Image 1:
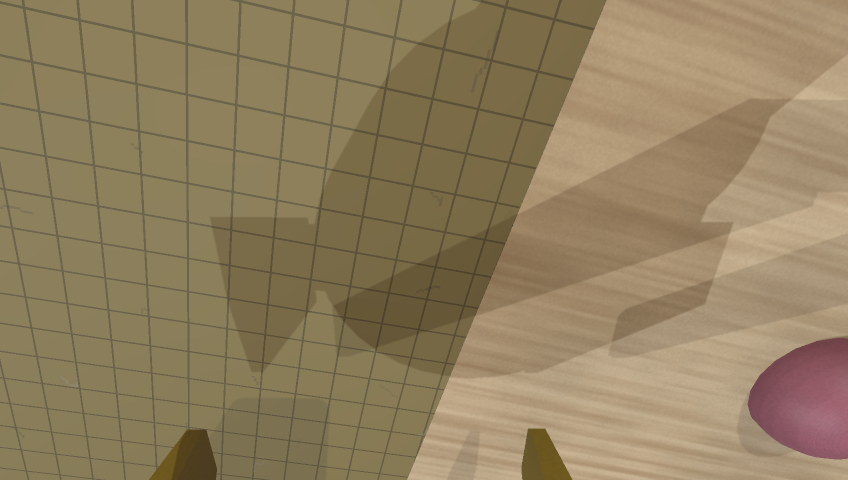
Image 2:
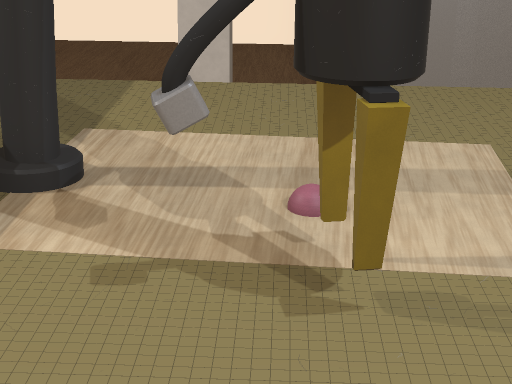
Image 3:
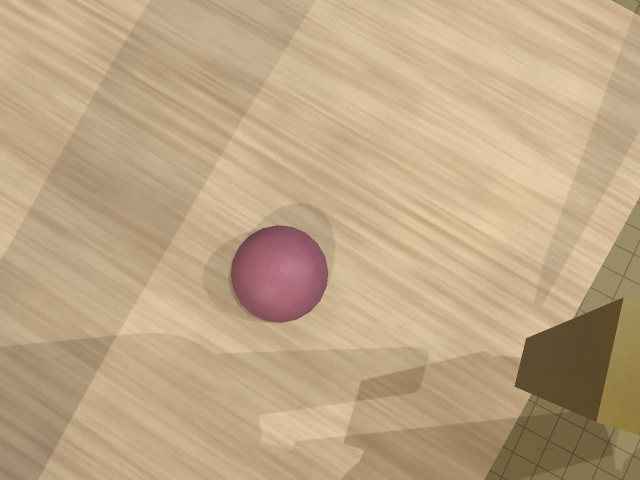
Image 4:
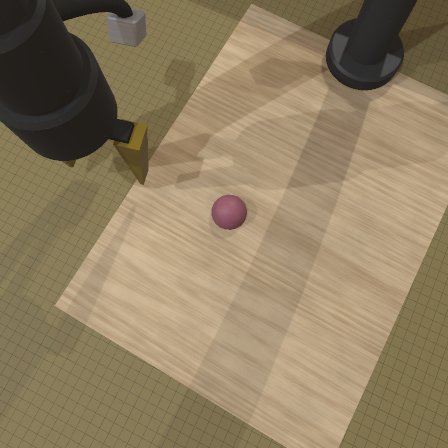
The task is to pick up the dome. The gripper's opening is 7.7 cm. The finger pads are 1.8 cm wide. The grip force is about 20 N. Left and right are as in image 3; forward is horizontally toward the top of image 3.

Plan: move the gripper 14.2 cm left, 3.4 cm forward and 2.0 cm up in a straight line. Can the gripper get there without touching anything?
Yes.
